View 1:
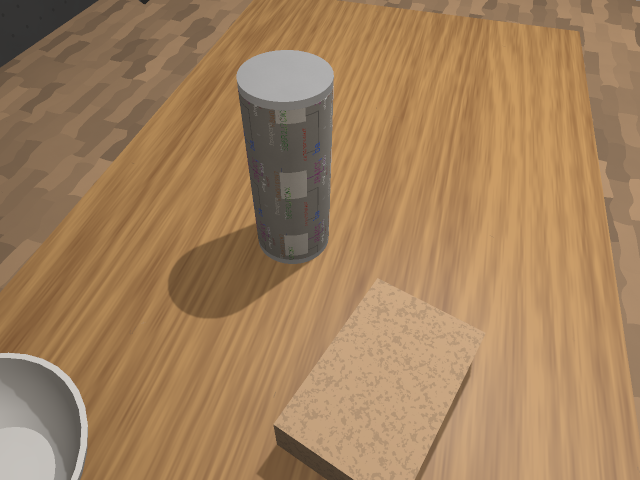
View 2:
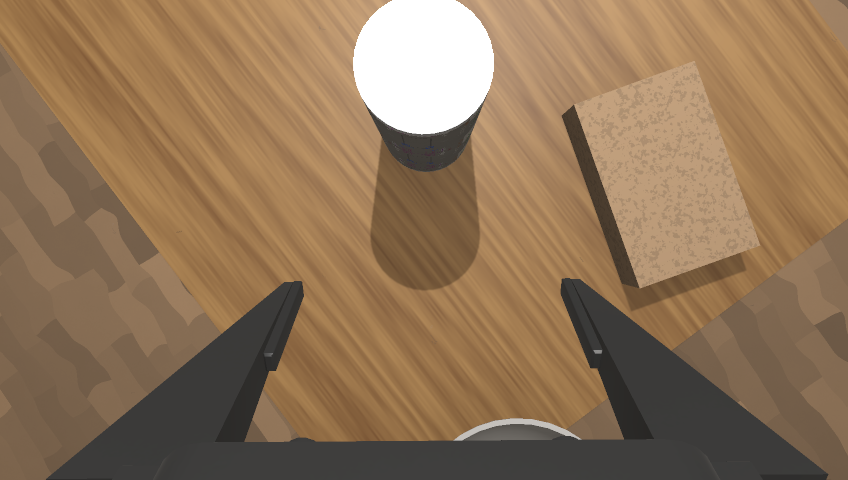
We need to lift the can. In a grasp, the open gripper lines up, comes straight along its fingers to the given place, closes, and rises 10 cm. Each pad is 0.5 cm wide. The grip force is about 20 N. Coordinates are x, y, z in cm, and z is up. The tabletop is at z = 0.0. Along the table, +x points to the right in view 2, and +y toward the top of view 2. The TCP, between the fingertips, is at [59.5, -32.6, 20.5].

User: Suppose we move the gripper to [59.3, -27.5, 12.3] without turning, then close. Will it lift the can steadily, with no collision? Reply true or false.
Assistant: false
